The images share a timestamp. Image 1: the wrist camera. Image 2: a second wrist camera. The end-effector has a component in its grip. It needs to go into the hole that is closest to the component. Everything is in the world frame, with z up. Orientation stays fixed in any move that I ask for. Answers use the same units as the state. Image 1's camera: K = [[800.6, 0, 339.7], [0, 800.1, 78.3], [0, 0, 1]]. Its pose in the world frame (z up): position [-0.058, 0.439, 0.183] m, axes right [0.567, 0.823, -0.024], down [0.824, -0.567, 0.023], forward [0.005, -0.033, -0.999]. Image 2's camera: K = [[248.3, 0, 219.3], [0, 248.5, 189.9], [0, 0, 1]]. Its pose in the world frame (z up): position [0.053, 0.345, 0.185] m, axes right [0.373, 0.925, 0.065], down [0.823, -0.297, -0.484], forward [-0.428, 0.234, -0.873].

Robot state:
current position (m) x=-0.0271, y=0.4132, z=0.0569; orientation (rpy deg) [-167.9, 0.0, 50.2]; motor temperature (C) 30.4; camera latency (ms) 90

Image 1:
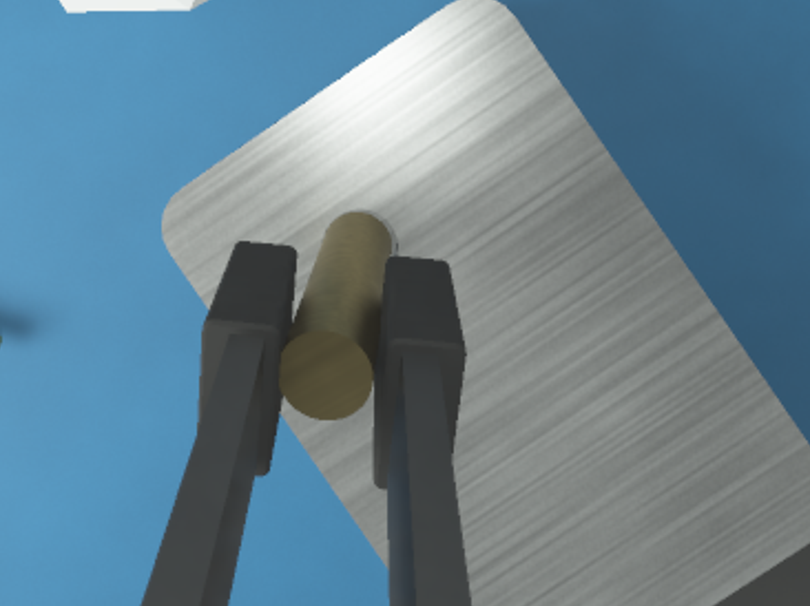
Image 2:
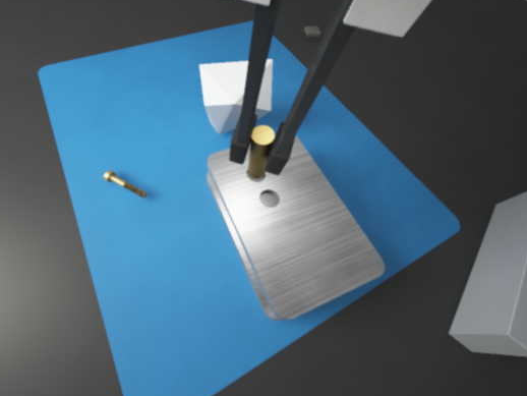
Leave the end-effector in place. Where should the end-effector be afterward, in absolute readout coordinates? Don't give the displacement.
x=-0.0271, y=0.4132, z=0.0569
